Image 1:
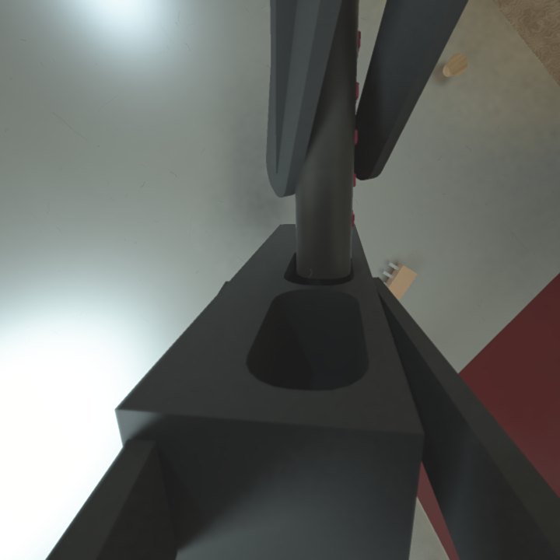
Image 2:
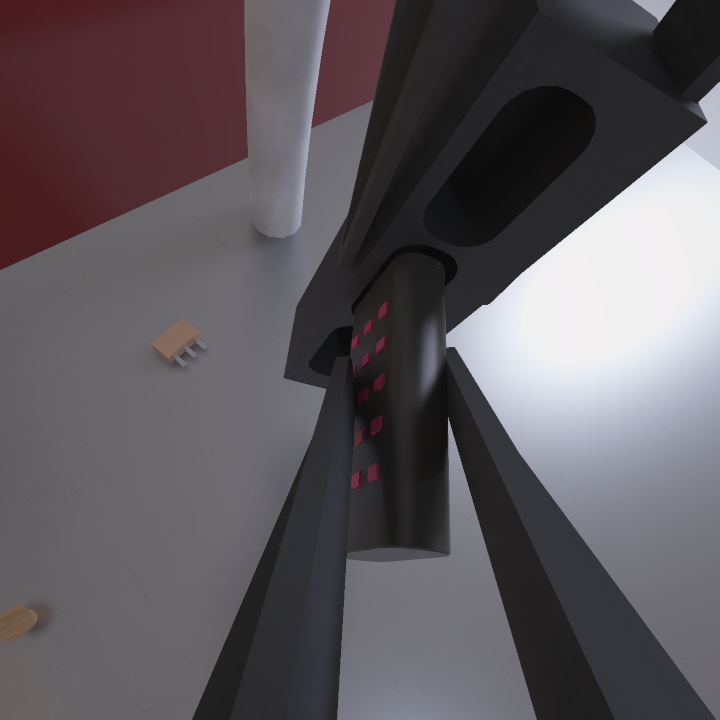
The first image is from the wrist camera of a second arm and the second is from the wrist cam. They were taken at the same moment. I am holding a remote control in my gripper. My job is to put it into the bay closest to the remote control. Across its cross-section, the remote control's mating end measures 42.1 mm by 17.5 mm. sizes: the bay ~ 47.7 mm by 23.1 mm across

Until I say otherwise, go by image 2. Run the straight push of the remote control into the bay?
Yes. It's lined up and straight, so push it straight in.

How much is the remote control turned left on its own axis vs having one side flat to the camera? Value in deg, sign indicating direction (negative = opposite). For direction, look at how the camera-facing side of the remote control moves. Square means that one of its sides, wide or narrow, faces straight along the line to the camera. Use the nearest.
-26

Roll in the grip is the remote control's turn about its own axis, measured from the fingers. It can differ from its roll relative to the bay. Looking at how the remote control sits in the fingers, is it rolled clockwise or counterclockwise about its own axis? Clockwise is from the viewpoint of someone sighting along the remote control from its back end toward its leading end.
clockwise

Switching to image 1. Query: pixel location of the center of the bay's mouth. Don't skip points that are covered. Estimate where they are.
(320, 263)

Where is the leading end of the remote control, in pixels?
(324, 261)

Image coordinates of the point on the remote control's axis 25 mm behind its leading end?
(324, 191)

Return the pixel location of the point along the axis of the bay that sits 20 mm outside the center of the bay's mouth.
(320, 208)

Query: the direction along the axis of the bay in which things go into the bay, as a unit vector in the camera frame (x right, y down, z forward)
[0.04, 0.95, 0.32]

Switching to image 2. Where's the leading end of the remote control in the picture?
(396, 292)

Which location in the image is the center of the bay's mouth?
(400, 292)

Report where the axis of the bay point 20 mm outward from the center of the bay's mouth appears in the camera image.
(398, 342)

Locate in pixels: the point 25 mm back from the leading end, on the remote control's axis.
(393, 356)

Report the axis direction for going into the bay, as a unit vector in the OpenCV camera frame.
[0.08, -0.87, 0.48]

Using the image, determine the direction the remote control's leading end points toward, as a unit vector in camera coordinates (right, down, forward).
[0.08, -0.87, 0.48]

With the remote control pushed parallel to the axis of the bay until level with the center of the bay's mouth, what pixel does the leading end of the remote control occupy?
(396, 290)

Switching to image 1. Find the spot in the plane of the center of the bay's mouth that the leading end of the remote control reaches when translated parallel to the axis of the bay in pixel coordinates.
(324, 263)

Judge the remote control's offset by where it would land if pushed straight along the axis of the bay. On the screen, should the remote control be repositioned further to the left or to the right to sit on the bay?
It should be repositioned further to the left.

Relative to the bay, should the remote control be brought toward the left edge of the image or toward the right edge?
It should be brought toward the left edge.
